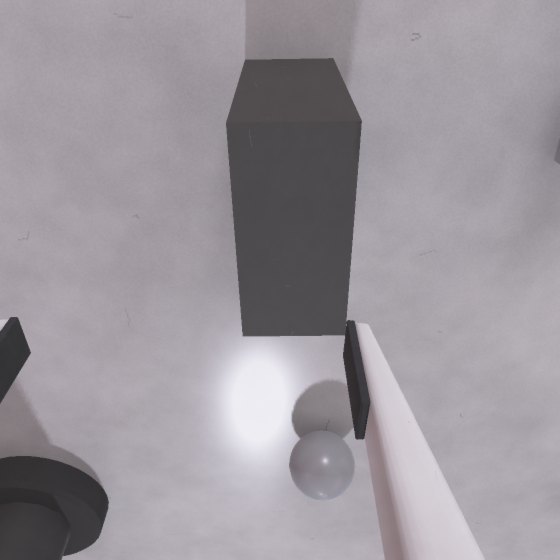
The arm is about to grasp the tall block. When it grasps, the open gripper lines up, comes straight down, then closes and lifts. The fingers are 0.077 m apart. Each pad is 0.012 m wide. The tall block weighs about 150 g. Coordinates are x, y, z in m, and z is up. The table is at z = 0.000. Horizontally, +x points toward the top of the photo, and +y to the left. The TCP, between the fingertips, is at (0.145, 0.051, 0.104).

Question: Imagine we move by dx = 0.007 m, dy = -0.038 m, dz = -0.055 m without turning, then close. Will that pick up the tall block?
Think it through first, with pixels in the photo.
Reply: Open fingertips: (206, 206) and (443, 209)
Their height above the table: 0.049 m
Way in: clear.
The fingers overlap it by 0.027 m from their tips.
Width at the pads: 0.033 m
Once gripped, the pads press on it head-on.
Weight: about 150 g
Center of mass: (291, 187), 0.003 m horizontally from the middle of where it's gripped
The pads can hold that.
Answer: Yes

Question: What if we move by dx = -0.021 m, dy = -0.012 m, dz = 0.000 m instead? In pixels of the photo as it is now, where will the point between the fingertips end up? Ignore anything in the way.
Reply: (238, 395)

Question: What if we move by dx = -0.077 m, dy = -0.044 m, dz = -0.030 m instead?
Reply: (336, 439)
